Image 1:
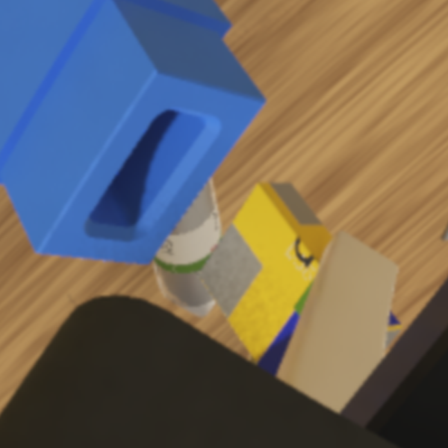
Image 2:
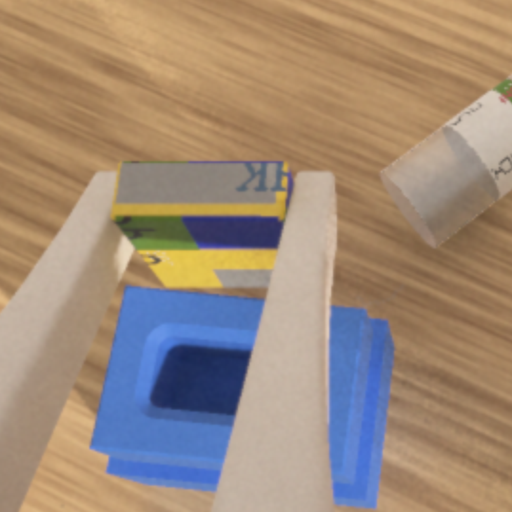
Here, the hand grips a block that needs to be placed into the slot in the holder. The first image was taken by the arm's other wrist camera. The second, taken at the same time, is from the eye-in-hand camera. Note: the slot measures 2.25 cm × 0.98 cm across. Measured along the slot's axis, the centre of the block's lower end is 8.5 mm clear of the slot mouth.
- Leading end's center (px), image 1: x=242, y=228
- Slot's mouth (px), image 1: x=151, y=178
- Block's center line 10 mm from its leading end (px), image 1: x=276, y=276
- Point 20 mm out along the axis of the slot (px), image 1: x=212, y=276
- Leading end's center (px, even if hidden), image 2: x=239, y=262
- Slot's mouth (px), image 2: x=230, y=376
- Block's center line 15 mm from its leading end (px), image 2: x=221, y=228
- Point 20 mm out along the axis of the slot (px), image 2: x=202, y=351
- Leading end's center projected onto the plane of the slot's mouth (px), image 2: x=249, y=276
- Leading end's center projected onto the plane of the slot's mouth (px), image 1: x=217, y=191

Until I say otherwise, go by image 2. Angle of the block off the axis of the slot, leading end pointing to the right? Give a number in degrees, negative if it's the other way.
0

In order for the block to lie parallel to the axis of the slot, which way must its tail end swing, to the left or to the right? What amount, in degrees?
0 degrees

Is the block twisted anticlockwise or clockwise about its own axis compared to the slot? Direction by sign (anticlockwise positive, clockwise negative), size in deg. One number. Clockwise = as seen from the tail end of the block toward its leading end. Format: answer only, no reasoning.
6

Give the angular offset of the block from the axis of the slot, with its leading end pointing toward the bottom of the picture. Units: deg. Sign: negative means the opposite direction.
3

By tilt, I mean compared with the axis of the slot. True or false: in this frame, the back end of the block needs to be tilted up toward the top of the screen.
False

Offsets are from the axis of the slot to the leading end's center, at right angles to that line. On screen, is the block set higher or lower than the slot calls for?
higher

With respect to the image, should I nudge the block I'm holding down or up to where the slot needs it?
down

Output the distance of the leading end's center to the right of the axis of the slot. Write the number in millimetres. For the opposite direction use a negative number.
1.5

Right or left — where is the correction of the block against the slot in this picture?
Left

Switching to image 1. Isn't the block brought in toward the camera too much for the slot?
No
